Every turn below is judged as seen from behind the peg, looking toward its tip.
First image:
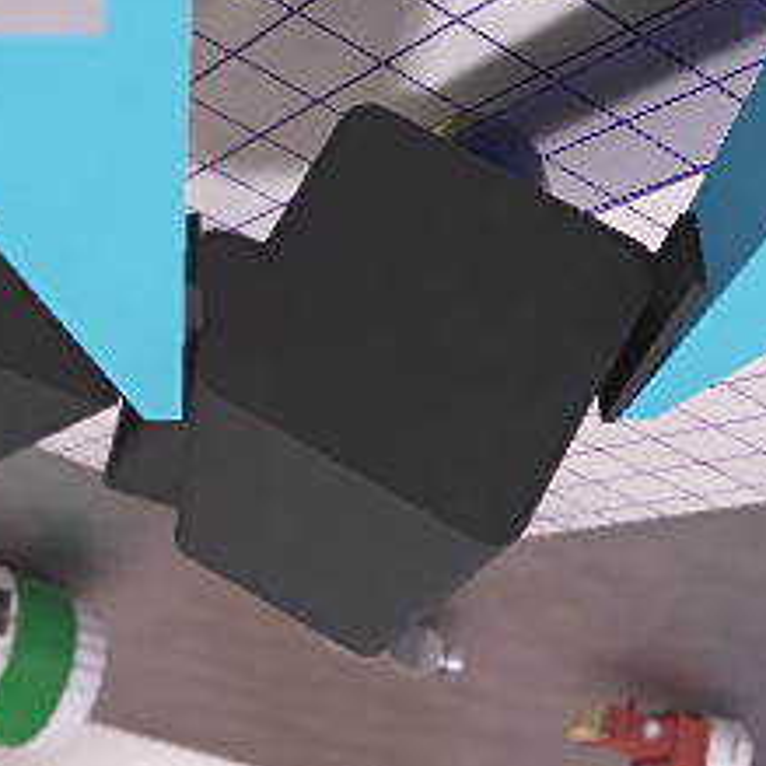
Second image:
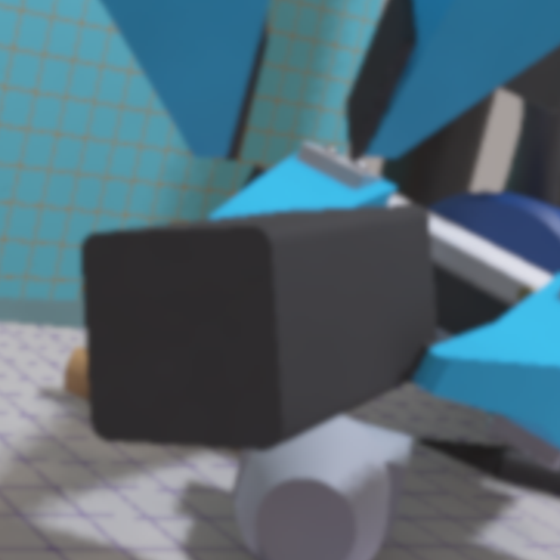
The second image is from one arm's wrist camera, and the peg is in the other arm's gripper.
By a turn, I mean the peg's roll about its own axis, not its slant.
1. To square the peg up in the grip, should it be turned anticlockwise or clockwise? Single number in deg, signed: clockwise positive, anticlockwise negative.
-30
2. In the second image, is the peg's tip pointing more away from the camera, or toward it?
toward
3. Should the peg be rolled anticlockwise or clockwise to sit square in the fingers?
anticlockwise
